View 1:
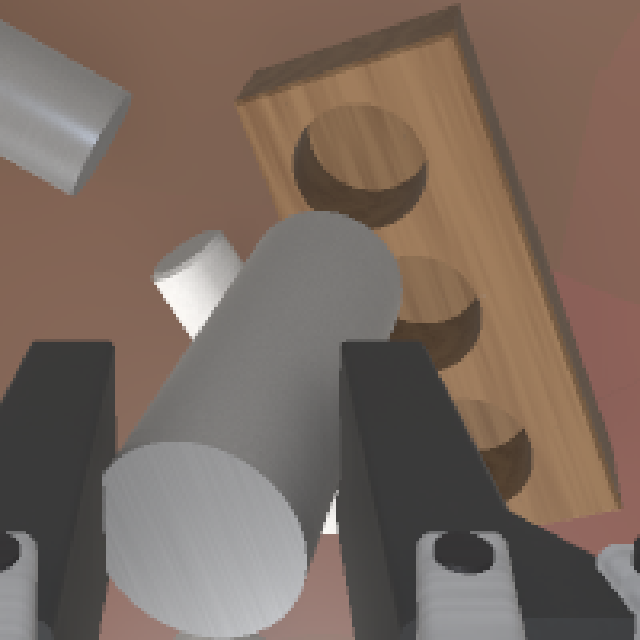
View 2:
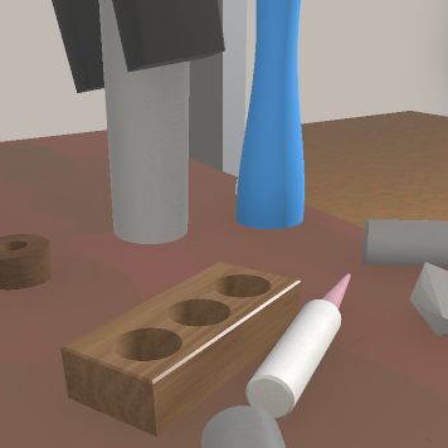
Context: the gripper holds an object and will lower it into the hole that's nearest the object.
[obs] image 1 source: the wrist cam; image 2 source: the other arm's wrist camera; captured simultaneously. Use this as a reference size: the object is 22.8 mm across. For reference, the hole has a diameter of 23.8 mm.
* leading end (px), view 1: (325, 283)
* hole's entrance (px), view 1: (359, 167)
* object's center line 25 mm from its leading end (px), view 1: (283, 366)
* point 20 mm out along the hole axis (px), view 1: (346, 210)
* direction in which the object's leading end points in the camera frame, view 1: [0.28, -0.29, 0.92]
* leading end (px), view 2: (150, 229)
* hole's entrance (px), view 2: (147, 343)
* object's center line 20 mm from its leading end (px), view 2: (149, 163)
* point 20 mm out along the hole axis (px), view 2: (143, 289)
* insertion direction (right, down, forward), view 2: [0.03, 0.85, 0.53]
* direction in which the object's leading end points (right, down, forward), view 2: [-0.01, 0.81, 0.58]
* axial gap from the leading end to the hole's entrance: 39 mm
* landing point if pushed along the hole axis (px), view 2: (157, 341)
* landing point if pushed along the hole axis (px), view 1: (354, 187)

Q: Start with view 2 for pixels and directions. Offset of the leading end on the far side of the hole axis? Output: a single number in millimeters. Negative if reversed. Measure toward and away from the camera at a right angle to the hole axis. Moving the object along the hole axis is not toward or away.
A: 1

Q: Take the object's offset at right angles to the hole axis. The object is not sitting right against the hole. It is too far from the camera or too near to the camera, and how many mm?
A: Too far from the camera, by 1 mm.

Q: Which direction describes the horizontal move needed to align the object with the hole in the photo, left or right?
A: Left

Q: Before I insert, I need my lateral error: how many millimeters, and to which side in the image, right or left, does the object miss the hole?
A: 4 mm, right

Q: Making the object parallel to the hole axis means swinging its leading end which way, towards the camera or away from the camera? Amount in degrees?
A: 4° towards

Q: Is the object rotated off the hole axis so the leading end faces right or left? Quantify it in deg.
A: 2° left

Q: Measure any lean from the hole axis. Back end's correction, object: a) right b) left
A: b

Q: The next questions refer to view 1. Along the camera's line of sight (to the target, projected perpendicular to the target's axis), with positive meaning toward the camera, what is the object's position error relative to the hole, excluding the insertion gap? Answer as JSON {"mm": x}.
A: {"mm": -4}

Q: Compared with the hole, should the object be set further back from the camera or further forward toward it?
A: Further forward
